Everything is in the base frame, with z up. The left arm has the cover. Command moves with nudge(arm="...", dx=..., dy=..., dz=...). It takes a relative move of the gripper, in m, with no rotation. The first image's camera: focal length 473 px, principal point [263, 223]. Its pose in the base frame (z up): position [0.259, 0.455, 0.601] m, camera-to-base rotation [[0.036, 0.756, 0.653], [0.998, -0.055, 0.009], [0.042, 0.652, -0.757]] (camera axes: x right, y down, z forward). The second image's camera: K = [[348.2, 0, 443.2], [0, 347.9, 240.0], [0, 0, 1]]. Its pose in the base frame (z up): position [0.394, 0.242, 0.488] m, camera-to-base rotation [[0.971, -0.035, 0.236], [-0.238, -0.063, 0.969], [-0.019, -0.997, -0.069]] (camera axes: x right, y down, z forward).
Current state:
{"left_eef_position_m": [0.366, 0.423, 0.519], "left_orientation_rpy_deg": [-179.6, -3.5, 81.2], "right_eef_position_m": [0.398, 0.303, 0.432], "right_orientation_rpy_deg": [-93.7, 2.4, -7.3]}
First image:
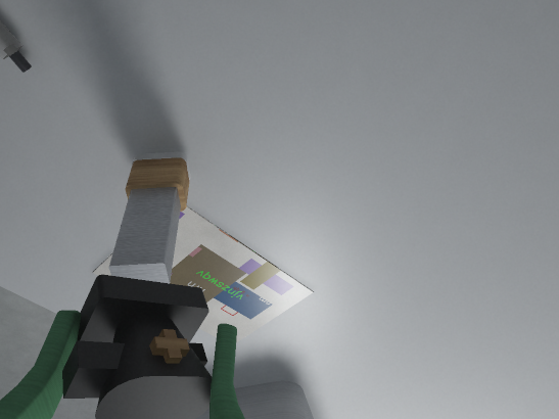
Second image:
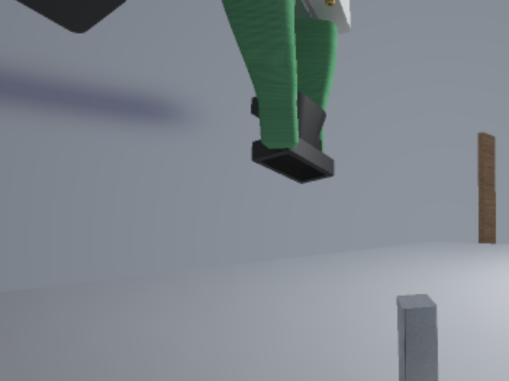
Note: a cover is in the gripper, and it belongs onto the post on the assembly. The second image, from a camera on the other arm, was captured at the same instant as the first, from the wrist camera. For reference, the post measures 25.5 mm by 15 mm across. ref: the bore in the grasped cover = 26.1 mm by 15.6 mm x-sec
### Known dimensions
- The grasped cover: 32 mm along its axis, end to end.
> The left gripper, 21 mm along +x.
nudge(arm="left", dx=0.021, dy=0.000, dz=0.000)

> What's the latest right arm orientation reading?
[-93.7, 2.4, -7.3]
